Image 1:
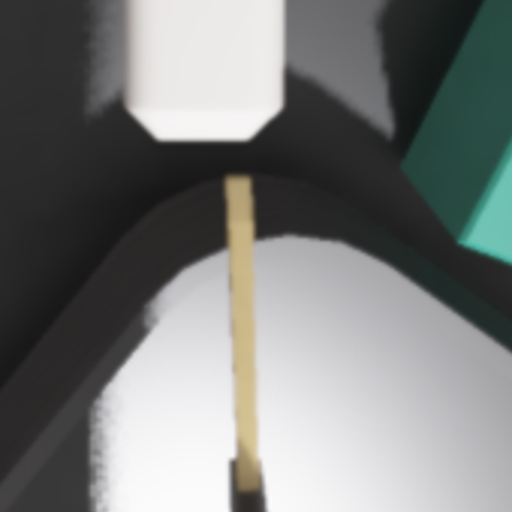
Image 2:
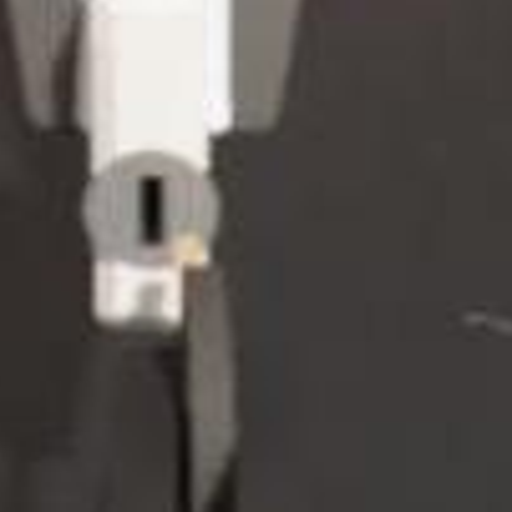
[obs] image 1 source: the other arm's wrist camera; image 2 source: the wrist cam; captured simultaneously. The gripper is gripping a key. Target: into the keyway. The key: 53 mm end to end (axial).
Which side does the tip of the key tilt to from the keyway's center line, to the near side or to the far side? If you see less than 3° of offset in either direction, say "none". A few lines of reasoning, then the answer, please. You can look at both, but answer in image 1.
Tip at x=237, y=177
20 mm back along its center line: x=245, y=412
If it were straight, that would be at x=234, y=411
The difference has a component of 1.3 px to the near side
At about 3.83 px/mm, that's 1.3 / 3.83 = 0.3 mm
Its back end leans asin(0.3 / 20) = 1° that way, so its tip points to the far side
=> none
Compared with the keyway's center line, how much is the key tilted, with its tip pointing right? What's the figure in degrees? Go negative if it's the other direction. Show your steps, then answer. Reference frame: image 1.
Tip at x=237, y=177
20 mm back along its center line: x=245, y=412
If it were straight, that would be at x=234, y=411
The difference has a component of 10.8 px right
At about 11.94 px/mm, that's 10.8 / 11.94 = 0.9 mm
Its back end leans asin(0.9 / 20) = 3° that way, so its tip points left
=> -3
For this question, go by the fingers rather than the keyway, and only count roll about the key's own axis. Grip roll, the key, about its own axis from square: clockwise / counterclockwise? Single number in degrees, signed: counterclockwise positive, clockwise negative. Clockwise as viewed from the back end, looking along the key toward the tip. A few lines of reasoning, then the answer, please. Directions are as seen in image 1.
Across its tip, its midline runs from x=226, y=177 to x=249, y=176
Square in the fingers, that would run from x=226, y=177 to x=249, y=176
So it's rolled about 0°
=> 0
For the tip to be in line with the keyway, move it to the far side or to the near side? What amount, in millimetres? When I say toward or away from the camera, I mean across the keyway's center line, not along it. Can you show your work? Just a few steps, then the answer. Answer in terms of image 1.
Image 1: tip at x=237, y=177, keyway at x=198, y=92
Image 2: tip at x=185, y=258, keyway at x=151, y=210
Let g be the gap along the axis, d the offset away from image 1's camera, and s the offset to the right in image 1
s ≈ 3.2 mm
In image 1 it looks 6.8 mm out along the axis: 0.99 g - 0.15 d = 6.8
In image 2 it looks 4.3 mm out along the axis: 0.37 g + 0.92 d - 0.1 s = 4.3
Solving: g = 7.2 mm, d = 2.1 mm
=> near side, 2.1 mm
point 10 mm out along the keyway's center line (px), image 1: x=197, y=216
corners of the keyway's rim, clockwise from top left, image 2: x=139, y=175, x=163, y=175, x=163, y=245, x=139, y=245
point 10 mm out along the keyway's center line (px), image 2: x=148, y=251
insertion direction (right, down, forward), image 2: [0.00, -0.32, 0.95]
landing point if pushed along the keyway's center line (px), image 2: x=186, y=229
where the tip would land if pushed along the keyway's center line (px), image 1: x=239, y=89
